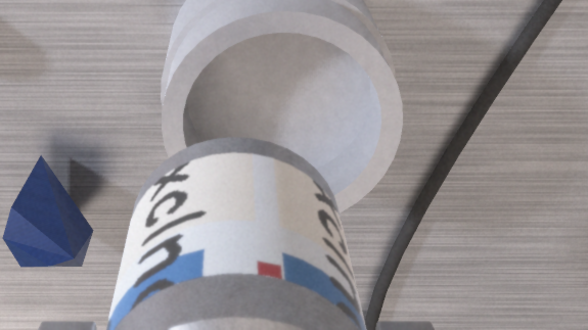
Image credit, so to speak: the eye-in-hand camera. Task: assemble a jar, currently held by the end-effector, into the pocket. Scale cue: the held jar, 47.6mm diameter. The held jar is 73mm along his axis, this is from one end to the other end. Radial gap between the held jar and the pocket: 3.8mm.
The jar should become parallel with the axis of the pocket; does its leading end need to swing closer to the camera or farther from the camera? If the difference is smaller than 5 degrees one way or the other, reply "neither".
neither

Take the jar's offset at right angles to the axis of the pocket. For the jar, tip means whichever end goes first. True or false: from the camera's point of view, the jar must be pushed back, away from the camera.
False

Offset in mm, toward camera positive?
-3.9 mm

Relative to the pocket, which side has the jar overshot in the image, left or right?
Left
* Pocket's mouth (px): (282, 125)
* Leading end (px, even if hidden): (235, 224)
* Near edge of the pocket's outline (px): (277, 32)
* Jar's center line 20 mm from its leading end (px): (235, 280)
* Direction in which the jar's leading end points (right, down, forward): [0.00, -0.36, 0.93]
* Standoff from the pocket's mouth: 40.7 mm
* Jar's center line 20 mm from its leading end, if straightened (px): (235, 281)
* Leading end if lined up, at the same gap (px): (292, 207)
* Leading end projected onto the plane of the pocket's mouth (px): (235, 140)
